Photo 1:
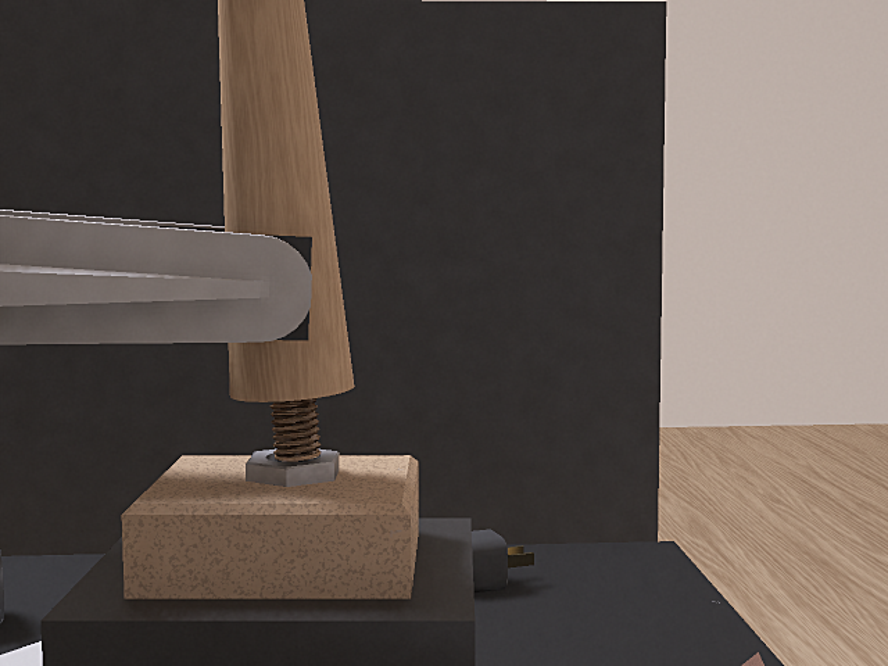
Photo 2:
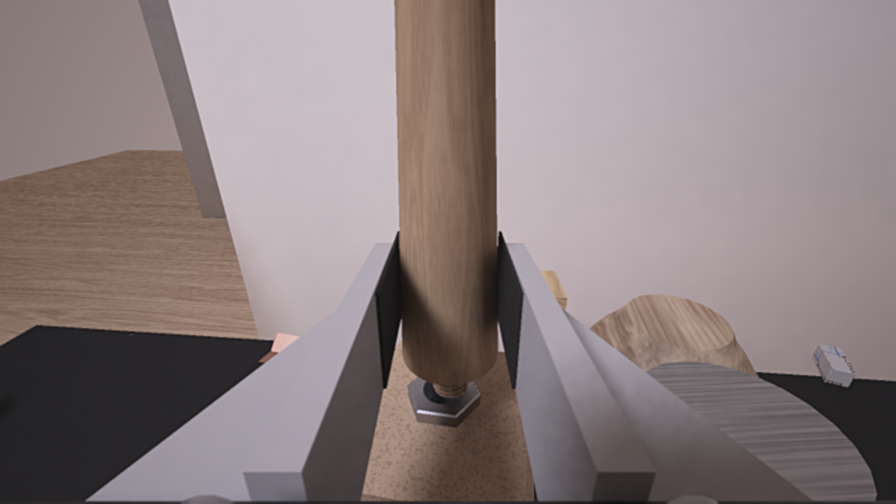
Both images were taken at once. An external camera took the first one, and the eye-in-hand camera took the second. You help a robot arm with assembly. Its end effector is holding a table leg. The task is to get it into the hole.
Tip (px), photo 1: (297, 456)
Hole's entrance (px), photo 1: (293, 456)
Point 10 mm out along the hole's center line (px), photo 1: (292, 409)
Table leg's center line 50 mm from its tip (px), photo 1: (278, 214)
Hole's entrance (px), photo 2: (443, 388)
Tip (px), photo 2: (450, 385)
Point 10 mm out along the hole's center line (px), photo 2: (442, 360)
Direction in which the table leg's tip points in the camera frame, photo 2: [0.01, 0.87, 0.50]
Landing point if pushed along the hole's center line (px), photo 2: (450, 386)
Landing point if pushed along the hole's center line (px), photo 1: (297, 458)

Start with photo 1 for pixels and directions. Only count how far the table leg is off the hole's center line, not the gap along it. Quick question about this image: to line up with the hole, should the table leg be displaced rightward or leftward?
It should be displaced leftward.

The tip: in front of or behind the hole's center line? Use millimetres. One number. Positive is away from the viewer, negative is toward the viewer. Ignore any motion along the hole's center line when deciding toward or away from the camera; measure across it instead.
-2.1

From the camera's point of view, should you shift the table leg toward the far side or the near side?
The far side

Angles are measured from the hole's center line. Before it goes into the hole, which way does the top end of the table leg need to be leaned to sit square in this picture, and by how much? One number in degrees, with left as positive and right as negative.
-4°

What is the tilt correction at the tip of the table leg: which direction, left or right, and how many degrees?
Left, 4°
